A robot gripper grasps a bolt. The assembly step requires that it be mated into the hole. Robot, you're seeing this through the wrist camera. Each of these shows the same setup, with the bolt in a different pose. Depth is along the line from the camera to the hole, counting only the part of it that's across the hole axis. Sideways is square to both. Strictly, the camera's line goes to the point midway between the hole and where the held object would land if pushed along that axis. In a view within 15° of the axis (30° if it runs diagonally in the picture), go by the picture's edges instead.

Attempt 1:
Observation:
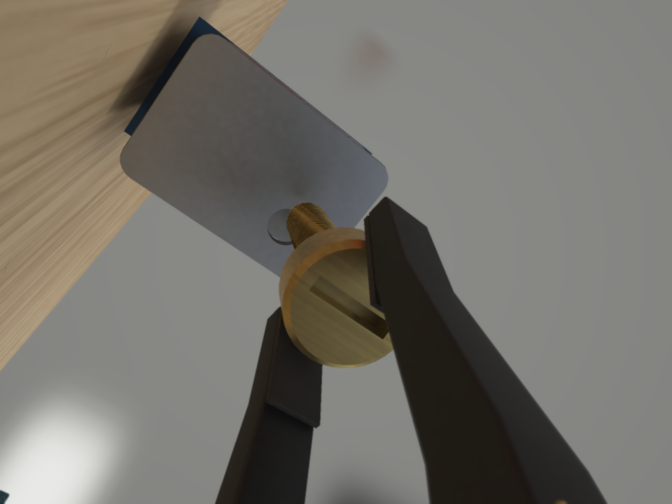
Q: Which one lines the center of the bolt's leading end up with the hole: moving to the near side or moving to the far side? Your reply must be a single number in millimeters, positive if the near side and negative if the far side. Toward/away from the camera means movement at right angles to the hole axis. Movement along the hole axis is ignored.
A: -8.5
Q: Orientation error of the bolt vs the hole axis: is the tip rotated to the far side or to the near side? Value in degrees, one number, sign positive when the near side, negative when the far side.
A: -4
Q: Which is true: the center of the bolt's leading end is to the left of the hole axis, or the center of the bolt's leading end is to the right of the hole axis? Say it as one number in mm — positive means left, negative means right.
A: -8.4
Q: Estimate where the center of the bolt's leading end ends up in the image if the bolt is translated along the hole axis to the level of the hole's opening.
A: (302, 205)
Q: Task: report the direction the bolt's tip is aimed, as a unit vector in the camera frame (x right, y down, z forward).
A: [-0.16, -0.26, 0.95]

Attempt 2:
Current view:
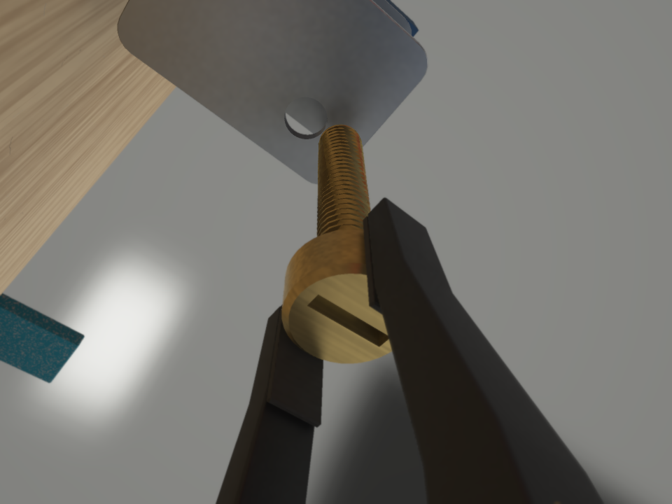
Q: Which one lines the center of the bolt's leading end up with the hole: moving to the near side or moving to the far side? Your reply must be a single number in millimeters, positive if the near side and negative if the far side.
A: 2.7
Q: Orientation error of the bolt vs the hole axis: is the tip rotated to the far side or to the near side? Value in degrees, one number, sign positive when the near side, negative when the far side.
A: 3
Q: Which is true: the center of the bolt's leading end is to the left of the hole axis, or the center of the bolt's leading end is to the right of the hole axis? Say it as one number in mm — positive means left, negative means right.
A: -13.6
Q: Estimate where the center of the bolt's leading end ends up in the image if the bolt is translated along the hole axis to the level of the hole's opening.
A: (340, 129)
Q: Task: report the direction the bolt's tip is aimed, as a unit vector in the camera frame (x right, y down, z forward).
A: [-0.02, -0.59, 0.81]

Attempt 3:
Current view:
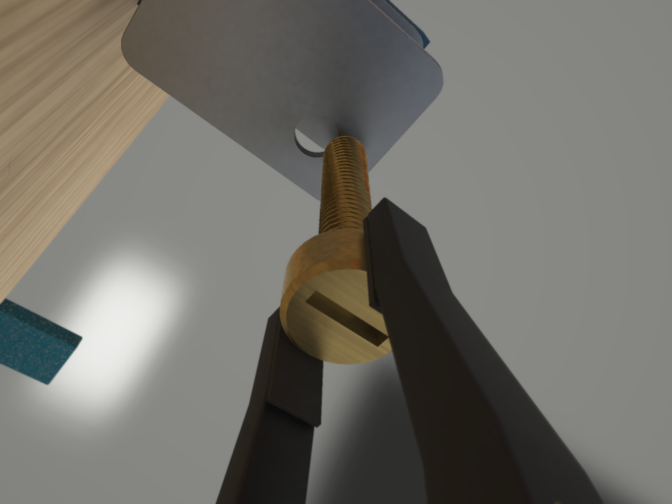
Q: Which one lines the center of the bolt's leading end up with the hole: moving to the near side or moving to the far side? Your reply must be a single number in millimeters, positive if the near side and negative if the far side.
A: 4.7
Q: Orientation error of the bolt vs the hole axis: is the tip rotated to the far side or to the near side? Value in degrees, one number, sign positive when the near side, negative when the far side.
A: 0
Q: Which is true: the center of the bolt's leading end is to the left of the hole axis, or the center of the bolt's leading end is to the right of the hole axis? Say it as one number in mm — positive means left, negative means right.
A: -10.8
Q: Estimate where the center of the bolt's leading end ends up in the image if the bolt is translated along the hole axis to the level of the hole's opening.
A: (344, 150)
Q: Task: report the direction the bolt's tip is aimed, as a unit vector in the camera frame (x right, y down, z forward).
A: [0.01, -0.54, 0.84]

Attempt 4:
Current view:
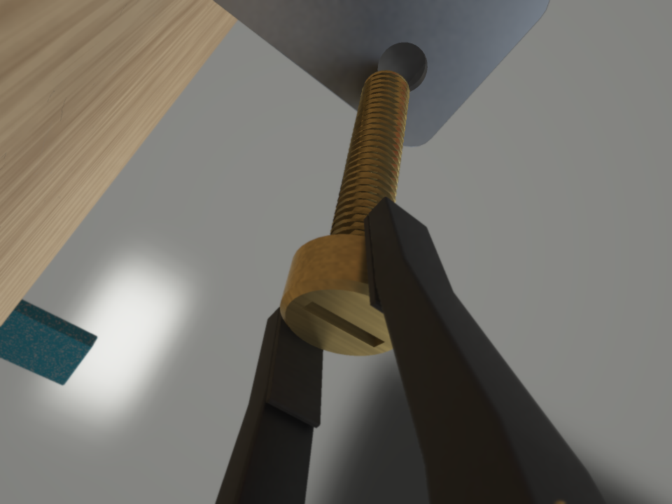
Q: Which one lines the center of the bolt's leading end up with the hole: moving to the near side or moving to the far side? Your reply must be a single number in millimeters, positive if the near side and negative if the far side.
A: 3.9
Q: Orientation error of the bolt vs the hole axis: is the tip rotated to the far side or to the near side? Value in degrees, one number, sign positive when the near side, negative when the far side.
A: 13
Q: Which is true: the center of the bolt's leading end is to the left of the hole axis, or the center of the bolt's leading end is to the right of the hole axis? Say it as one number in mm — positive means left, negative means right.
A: 7.2
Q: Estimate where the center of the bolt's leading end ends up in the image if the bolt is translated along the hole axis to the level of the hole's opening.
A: (385, 87)
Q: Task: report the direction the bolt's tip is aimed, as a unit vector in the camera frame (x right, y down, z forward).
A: [0.16, -0.76, 0.63]

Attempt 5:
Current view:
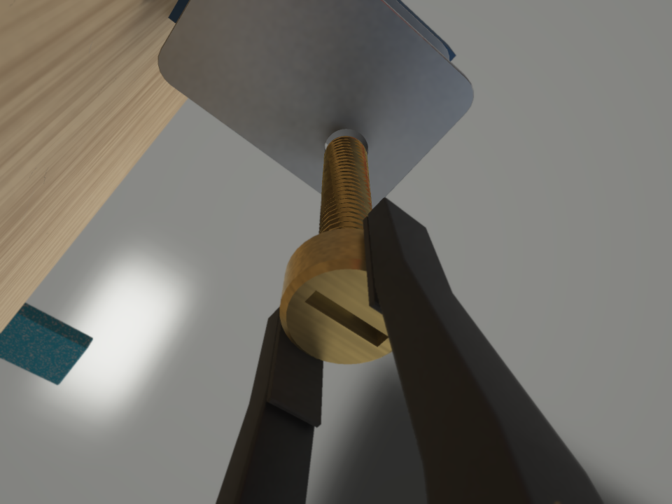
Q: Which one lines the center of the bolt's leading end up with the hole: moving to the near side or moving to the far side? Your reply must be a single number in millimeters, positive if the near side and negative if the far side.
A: -0.1
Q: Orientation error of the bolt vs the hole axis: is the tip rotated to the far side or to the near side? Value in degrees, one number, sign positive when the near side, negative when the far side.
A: 0
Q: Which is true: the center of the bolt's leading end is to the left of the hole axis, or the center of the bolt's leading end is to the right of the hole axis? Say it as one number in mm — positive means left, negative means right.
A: 0.2
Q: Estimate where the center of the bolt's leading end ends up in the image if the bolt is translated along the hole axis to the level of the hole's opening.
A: (345, 150)
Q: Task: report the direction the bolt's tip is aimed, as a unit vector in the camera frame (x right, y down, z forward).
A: [0.01, -0.54, 0.84]

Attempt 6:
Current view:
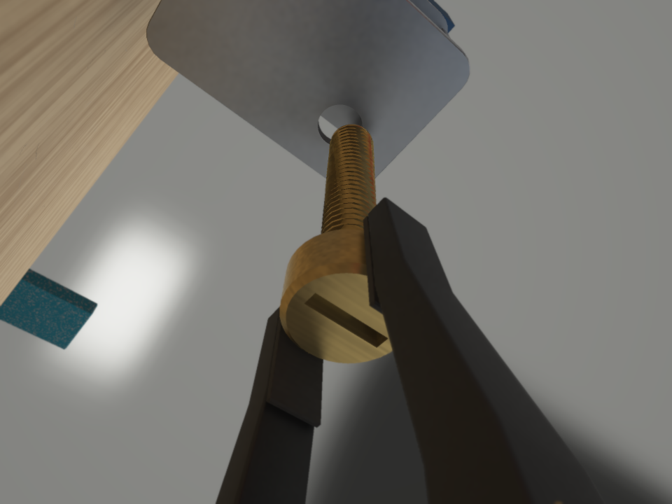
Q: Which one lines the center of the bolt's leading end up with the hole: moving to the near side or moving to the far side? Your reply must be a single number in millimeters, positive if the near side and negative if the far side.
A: 3.4
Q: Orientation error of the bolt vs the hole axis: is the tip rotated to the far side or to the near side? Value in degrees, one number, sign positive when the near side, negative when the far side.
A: 0
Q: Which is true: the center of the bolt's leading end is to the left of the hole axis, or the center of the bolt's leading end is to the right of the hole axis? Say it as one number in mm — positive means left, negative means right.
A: -4.4
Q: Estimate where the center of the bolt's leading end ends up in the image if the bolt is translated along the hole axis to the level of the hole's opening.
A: (351, 135)
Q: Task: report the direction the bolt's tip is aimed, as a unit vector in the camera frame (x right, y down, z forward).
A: [0.03, -0.59, 0.81]

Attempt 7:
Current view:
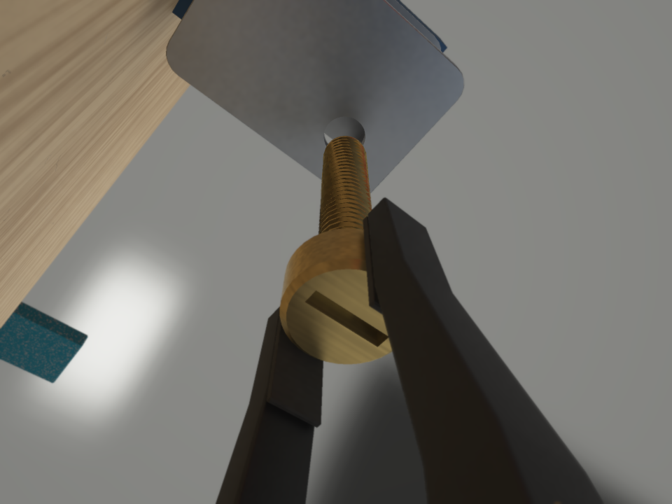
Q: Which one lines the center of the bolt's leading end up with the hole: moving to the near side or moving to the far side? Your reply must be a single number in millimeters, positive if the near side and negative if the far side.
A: 0.0
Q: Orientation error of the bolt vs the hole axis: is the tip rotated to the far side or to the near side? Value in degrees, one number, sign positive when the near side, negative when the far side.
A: 0
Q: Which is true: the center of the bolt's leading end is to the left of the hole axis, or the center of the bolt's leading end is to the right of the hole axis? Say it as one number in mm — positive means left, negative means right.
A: 0.0
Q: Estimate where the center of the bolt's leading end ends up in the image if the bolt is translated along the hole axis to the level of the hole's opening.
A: (344, 136)
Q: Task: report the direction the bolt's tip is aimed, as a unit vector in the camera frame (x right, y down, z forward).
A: [0.01, -0.54, 0.84]

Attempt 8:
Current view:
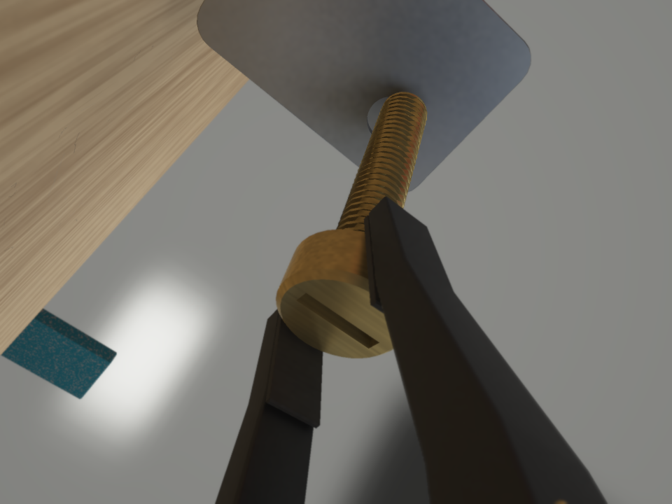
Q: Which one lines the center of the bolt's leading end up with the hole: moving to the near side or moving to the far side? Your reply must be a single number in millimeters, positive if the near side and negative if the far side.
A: -3.2
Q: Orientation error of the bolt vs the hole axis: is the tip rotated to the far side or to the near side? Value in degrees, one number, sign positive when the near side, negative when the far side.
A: 14
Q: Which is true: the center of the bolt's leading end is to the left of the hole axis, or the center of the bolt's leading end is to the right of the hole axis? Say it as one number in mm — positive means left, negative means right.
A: -5.1
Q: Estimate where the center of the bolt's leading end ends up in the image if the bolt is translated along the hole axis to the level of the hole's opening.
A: (404, 109)
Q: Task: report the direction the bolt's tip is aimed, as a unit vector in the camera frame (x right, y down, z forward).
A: [0.25, -0.69, 0.68]
